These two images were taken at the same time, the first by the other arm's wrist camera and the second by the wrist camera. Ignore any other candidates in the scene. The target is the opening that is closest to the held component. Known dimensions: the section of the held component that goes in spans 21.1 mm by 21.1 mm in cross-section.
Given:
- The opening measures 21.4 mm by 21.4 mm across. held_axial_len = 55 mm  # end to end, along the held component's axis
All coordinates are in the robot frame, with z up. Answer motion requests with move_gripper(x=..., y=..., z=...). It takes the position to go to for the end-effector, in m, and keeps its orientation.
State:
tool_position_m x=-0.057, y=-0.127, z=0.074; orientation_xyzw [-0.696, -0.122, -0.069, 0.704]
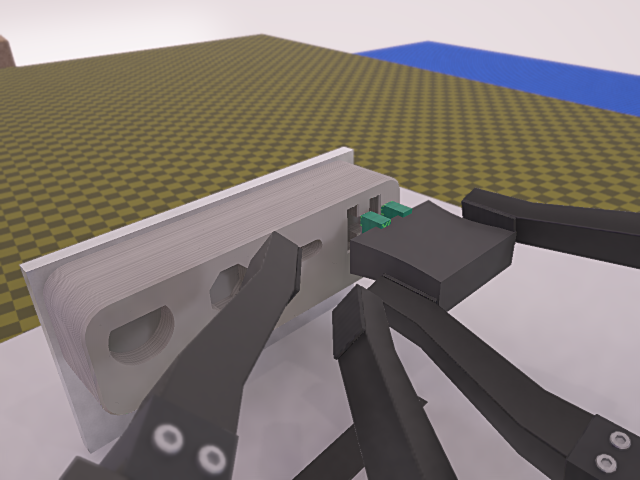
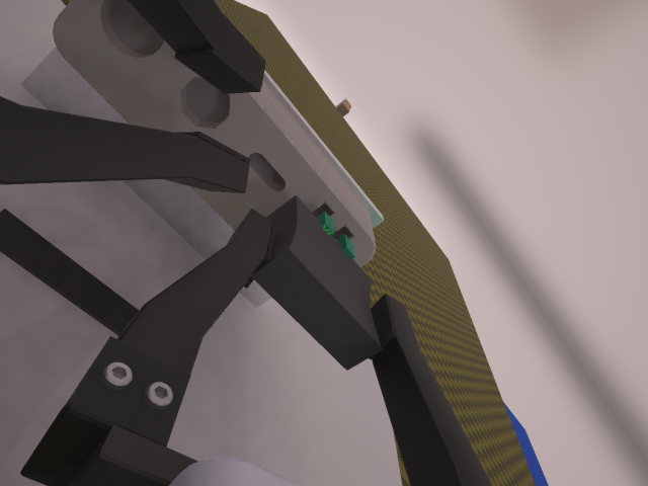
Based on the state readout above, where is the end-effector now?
x=-0.057, y=-0.127, z=0.074
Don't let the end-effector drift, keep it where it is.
move_gripper(x=-0.057, y=-0.127, z=0.074)
